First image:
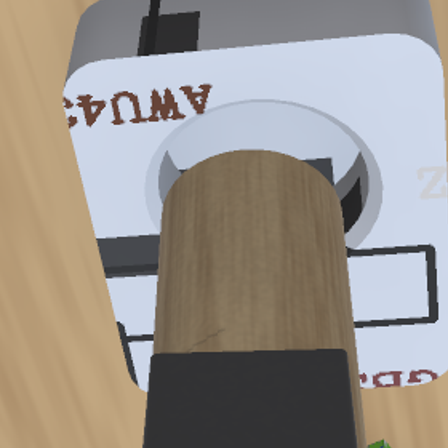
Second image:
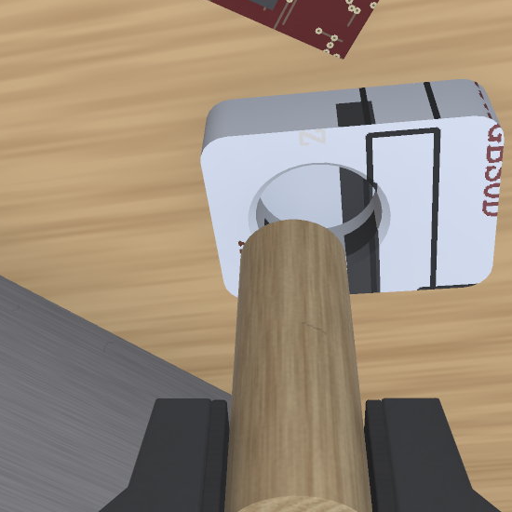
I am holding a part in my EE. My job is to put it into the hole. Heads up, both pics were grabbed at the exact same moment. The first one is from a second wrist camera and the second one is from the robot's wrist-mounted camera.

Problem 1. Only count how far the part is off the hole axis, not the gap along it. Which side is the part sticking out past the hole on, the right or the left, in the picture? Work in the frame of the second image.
left

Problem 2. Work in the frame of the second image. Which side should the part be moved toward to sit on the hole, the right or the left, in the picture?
right

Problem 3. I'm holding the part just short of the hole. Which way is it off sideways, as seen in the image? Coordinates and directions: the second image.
Left.

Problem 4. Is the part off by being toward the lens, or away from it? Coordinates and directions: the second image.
Away from the lens, 1.0 mm.

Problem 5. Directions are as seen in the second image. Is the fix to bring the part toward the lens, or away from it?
Toward the lens, 1.0 mm.
